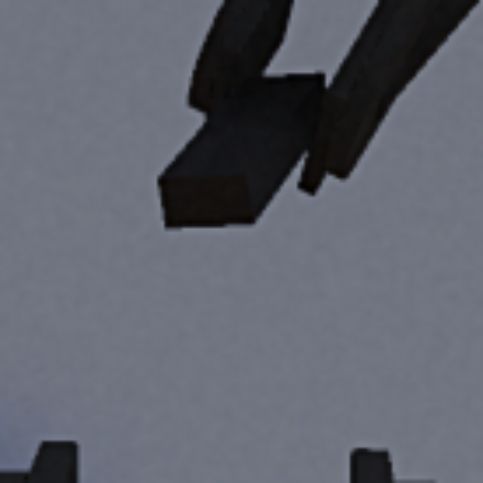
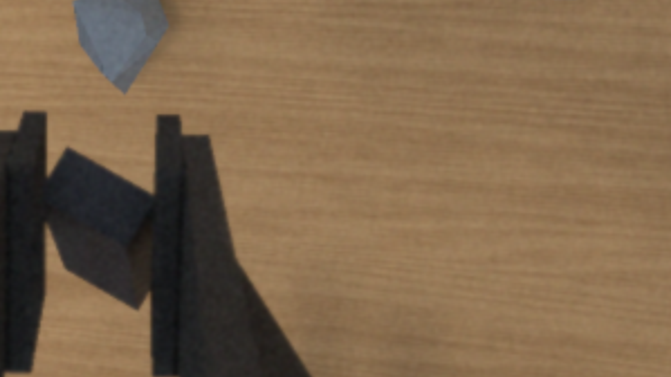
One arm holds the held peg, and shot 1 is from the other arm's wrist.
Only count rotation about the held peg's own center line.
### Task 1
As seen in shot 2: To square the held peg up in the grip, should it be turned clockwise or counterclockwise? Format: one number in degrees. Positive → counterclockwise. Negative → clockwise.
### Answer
29

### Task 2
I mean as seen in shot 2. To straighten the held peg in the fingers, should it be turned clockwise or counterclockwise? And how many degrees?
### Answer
counterclockwise, 29 degrees
